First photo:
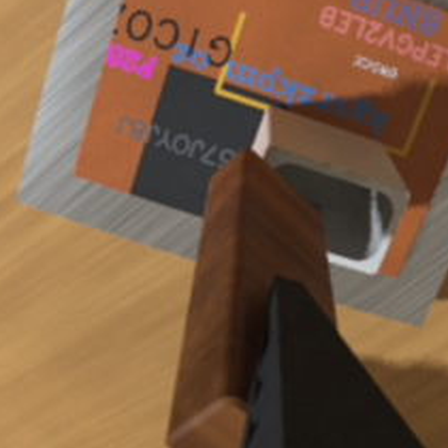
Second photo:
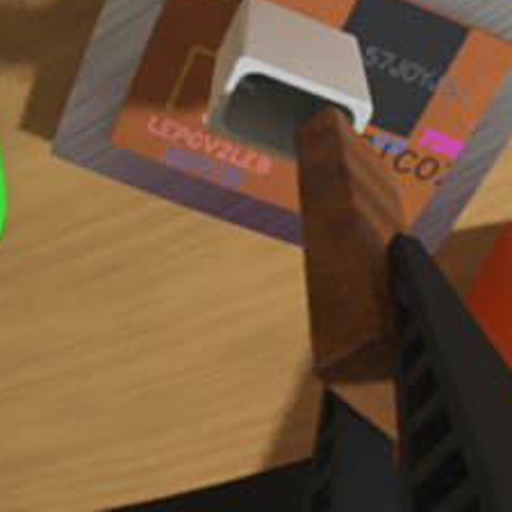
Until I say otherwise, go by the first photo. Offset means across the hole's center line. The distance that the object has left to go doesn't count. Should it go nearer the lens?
No
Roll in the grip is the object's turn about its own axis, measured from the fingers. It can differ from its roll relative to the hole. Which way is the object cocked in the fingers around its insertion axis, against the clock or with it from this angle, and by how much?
With the clock, 27°
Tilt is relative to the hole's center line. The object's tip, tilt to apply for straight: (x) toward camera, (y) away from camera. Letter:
y
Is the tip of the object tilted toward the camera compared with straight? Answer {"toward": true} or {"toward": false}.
{"toward": true}
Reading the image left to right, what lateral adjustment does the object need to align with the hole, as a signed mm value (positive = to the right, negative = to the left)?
+11.8 mm
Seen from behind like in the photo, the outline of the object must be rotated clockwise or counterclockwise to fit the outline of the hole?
counterclockwise
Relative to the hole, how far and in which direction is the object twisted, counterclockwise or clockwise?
It's twisted 27° clockwise.
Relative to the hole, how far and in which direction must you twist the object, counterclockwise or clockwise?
Twist it 27° counterclockwise.
